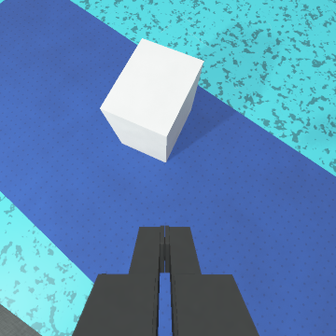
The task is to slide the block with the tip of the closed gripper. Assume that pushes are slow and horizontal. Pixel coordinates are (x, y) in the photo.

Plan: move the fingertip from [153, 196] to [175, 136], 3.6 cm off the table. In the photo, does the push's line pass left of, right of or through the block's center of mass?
Right of it

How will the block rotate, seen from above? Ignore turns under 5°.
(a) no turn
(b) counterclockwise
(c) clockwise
b
